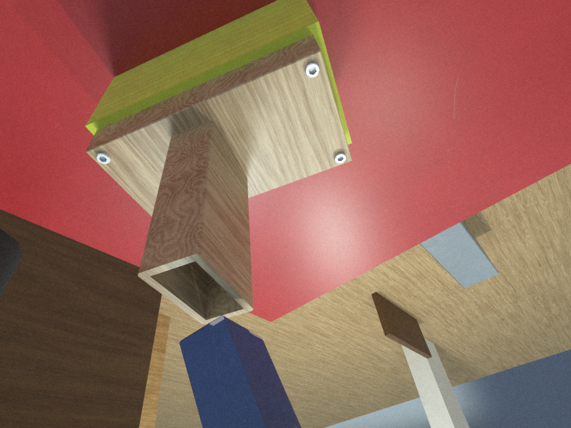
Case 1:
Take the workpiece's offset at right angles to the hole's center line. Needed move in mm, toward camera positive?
4.2 mm
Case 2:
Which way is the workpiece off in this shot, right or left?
It's off to the right.
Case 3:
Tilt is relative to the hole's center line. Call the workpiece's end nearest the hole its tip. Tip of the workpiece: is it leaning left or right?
Left.
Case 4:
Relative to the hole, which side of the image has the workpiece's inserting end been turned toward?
Left
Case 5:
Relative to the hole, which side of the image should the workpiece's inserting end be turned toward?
Right
